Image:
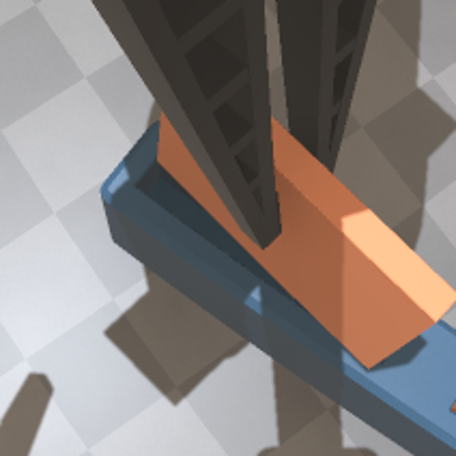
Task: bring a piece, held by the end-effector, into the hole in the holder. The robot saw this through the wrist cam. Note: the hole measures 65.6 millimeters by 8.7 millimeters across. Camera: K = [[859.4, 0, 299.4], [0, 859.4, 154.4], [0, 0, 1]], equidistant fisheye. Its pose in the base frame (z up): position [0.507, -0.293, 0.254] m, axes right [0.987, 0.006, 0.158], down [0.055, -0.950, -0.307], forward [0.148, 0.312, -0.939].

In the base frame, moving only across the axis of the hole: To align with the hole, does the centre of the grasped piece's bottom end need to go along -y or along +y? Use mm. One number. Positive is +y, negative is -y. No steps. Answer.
-0.2
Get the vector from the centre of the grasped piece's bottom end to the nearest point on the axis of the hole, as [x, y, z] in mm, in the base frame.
[0.2, -0.2, 0.0]
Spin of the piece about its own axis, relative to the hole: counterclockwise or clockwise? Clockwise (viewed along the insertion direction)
clockwise
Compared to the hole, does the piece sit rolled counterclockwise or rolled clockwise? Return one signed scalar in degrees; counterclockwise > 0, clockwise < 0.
-10
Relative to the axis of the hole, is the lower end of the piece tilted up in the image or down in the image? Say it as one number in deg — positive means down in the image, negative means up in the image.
6
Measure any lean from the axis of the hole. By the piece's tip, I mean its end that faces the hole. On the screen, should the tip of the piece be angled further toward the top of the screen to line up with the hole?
Yes
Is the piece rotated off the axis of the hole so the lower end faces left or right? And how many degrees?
2° left
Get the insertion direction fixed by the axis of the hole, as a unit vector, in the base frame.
[0.00, 0.00, -1.00]
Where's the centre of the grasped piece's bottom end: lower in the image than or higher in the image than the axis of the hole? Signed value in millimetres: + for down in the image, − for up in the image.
-0.2
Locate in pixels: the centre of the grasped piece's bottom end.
[270, 254]
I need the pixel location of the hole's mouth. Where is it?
[269, 258]
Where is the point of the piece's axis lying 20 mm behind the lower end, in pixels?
[286, 222]
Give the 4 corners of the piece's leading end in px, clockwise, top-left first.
[157, 161], [178, 143], [388, 348], [368, 369]
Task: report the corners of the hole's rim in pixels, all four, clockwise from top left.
[159, 155], [403, 329], [381, 362], [135, 185]
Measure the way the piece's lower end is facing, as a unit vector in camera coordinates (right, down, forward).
[-0.18, 0.41, 0.90]
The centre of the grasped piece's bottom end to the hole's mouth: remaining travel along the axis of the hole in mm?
Unclear from nearly end-on: probably 0 to 20 mm. A side view would help.
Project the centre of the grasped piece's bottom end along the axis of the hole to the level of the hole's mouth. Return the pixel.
[268, 257]
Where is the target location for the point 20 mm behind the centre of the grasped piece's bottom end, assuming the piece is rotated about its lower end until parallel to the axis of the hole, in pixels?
[283, 233]
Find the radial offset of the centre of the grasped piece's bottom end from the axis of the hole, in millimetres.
0.3
